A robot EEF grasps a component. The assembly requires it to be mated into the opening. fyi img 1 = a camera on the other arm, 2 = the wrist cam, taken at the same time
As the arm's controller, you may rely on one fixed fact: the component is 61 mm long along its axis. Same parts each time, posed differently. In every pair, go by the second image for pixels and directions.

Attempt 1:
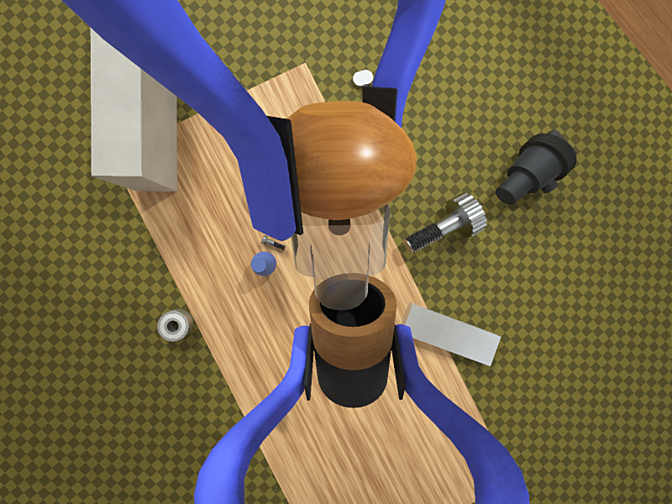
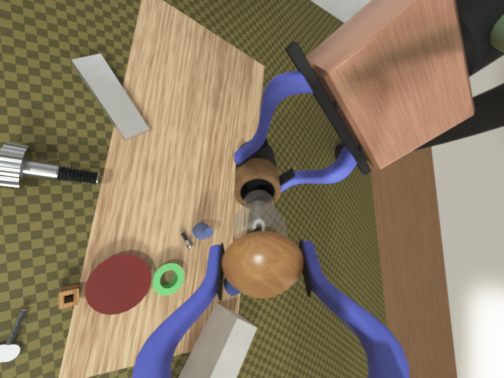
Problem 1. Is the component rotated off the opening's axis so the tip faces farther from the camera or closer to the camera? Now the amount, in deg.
0 degrees

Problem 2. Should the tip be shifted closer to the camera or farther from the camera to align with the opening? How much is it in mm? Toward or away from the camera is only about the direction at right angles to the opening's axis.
Closer, 5 mm
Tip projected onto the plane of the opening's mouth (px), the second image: (258, 198)

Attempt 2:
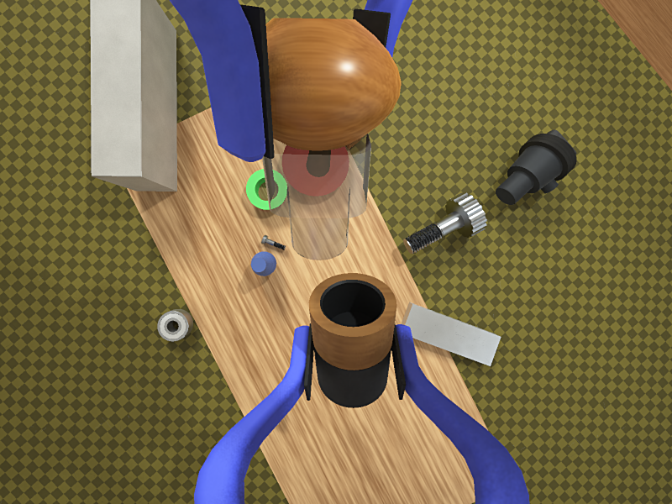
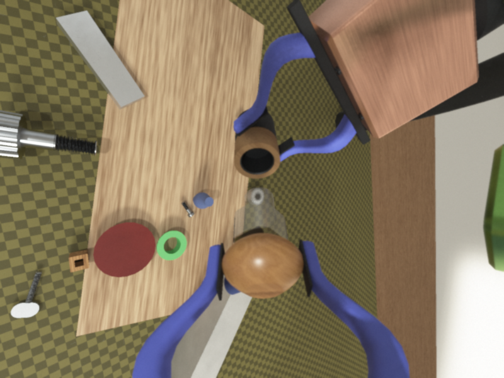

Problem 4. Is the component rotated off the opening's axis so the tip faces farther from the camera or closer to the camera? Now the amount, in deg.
Farther, 3 degrees

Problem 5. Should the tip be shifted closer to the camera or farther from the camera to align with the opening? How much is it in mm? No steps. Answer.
Closer, 14 mm
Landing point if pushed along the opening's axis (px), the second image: (257, 176)

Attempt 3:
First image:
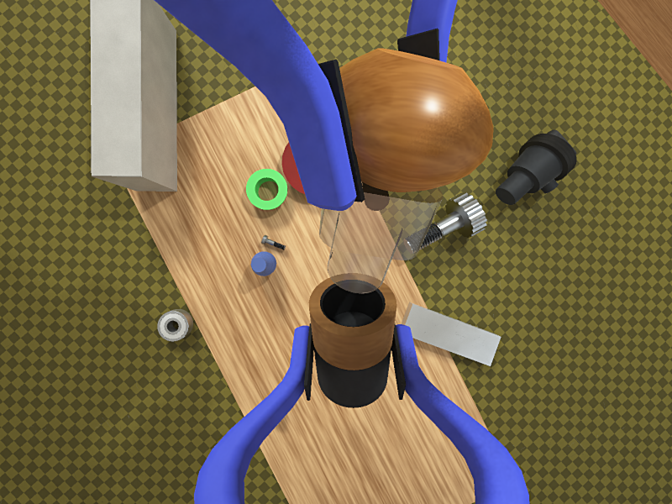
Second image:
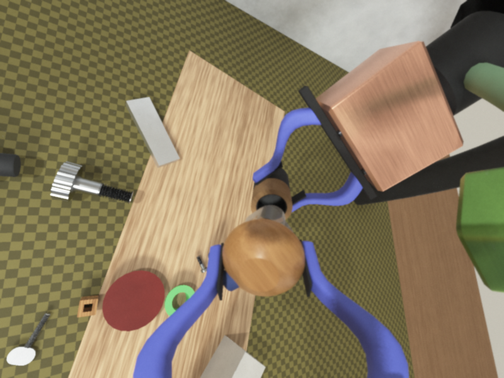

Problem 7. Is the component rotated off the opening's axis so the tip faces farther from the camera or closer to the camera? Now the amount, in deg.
Farther, 11 degrees

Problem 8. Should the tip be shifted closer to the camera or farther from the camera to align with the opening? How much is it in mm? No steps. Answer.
Farther, 1 mm
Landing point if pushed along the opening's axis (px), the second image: (271, 206)

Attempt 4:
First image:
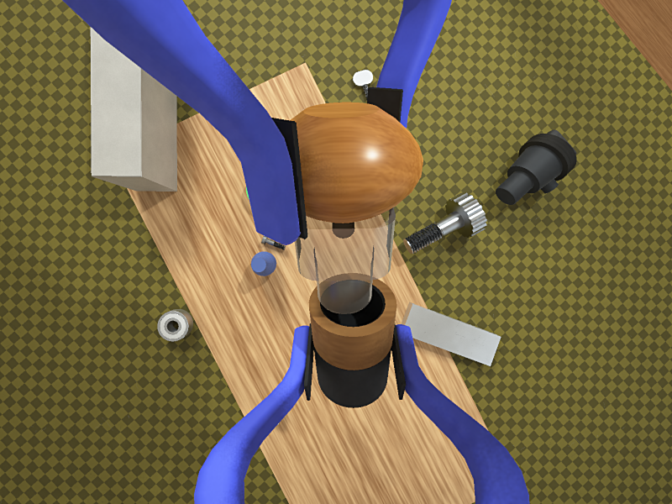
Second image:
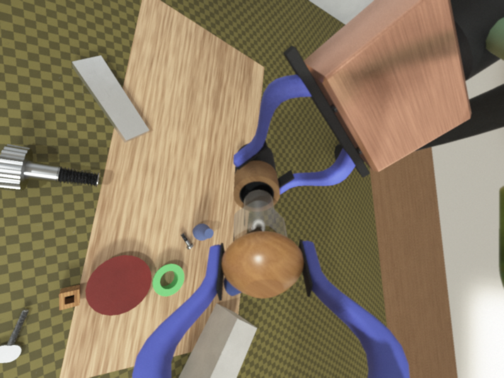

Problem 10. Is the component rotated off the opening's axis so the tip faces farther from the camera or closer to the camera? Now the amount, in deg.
0 degrees

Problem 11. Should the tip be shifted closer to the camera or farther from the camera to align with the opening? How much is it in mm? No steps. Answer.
Closer, 3 mm
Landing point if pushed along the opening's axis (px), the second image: (258, 198)
